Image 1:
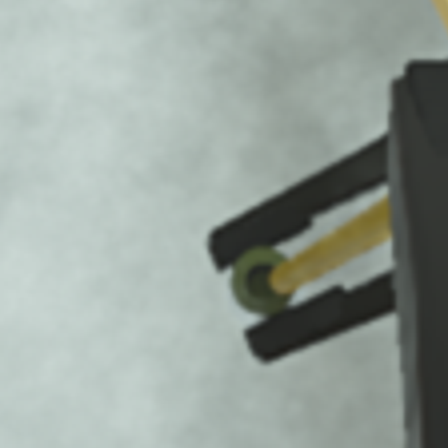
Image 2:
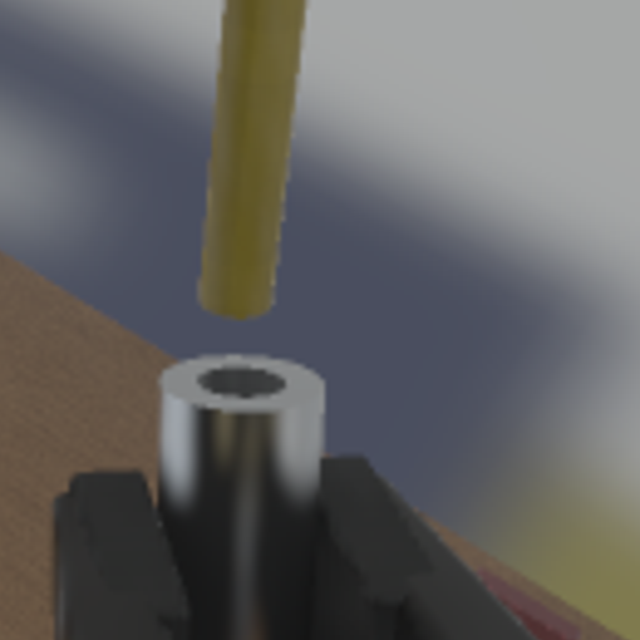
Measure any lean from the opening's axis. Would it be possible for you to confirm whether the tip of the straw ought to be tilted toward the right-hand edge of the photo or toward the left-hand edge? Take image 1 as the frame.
It ought to be tilted toward the right-hand edge.

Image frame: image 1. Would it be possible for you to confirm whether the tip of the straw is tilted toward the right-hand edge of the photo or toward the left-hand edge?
It is tilted toward the left-hand edge.

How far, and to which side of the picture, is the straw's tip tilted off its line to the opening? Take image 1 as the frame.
13° to the left

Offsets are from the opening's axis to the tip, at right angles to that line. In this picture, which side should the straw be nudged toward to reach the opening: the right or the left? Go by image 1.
It should be nudged toward the left.

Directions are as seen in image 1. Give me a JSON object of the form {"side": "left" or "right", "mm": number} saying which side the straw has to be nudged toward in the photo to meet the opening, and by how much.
{"side": "left", "mm": 3.8}

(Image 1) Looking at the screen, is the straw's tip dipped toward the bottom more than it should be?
Yes

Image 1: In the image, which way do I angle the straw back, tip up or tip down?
Tip up
